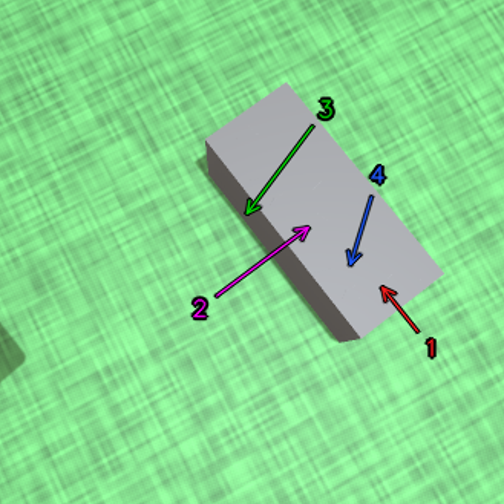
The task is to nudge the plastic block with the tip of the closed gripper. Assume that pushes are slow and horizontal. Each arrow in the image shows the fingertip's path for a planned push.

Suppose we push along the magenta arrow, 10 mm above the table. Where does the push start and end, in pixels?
From (216, 295) to (308, 227)

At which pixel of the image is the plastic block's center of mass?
(314, 218)

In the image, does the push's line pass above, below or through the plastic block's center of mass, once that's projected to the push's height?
Through it

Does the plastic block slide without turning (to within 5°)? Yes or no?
Yes
